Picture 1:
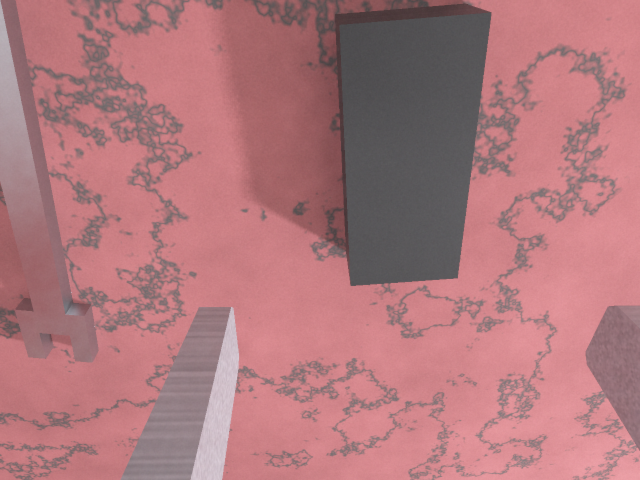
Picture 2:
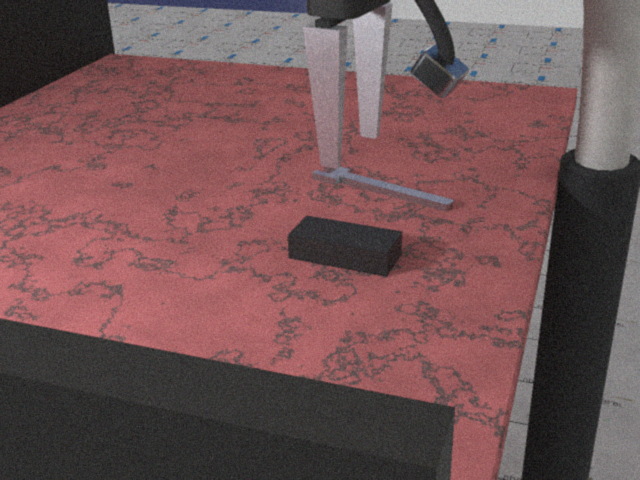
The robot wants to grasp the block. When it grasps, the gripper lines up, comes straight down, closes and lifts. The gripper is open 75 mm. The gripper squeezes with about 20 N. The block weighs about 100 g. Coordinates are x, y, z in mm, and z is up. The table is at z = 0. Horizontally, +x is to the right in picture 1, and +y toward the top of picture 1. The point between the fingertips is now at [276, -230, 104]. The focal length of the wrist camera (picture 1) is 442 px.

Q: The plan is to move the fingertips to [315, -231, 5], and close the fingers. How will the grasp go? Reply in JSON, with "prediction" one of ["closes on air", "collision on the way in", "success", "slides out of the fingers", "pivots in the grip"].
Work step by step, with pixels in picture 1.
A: Open fingertips: [366, 151] and [552, 152]
Their height above the table: 5 mm
Way in: a finger hits the block at [371, 189].
Answer: {"prediction": "collision on the way in"}

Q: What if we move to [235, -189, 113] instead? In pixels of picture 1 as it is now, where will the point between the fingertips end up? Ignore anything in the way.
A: [166, 165]

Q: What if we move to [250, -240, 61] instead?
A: [296, 252]

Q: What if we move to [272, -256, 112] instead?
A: [392, 442]

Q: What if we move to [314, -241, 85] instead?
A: [541, 306]
